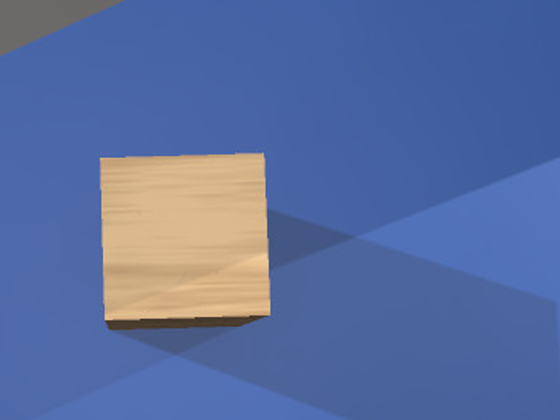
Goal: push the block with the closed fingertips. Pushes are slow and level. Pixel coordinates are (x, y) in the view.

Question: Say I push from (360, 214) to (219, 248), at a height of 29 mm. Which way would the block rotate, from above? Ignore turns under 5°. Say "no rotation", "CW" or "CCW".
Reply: no rotation
